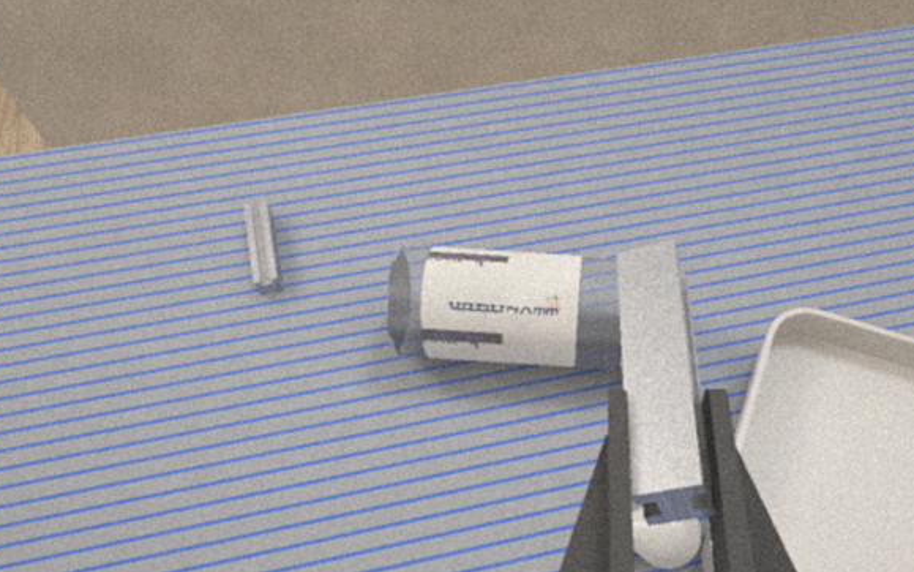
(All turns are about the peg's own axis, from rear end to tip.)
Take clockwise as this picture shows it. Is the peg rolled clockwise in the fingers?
No
